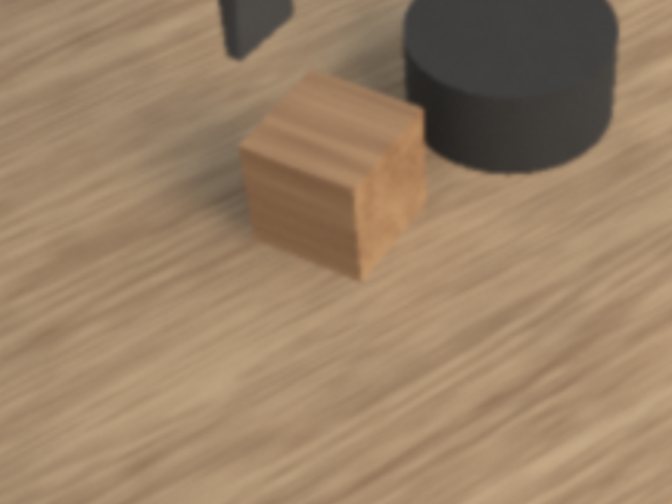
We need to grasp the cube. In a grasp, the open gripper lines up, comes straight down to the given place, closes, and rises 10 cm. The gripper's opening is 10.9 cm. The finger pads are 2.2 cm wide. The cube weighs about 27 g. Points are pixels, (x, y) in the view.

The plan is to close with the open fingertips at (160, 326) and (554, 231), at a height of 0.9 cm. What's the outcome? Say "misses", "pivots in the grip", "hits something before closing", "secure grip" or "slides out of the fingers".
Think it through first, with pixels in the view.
Way in: clear.
The fingers overlap it by 2.7 cm from their tips.
They meet a corner or a slope.
That's too steep for friction to hold.
Answer: slides out of the fingers
